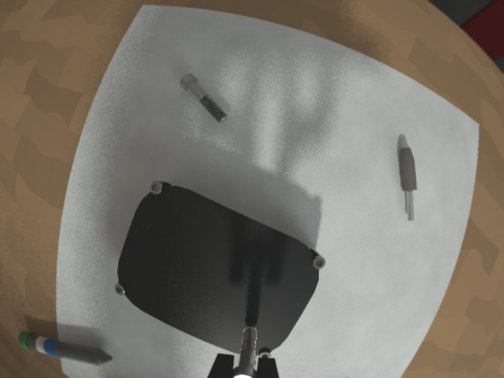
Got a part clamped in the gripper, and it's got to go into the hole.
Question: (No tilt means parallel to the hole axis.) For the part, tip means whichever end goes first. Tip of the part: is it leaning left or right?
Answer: Right.

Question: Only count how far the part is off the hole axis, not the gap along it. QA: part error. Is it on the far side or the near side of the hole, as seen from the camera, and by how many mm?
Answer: Near side, 2.6 mm

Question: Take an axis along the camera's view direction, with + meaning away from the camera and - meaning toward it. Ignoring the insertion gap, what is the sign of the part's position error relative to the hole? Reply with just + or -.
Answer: -

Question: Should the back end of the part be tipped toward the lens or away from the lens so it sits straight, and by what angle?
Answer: Toward the lens, 4°

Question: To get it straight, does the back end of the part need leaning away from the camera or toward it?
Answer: Toward the camera

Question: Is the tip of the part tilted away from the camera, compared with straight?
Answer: No
